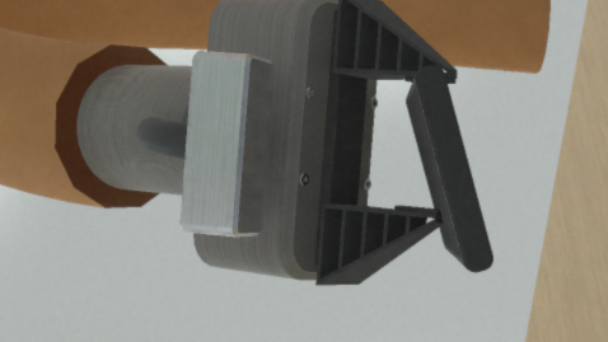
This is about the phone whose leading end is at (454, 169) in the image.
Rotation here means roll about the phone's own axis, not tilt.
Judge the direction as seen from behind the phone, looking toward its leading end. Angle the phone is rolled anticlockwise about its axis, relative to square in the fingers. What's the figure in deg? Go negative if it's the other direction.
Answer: -20
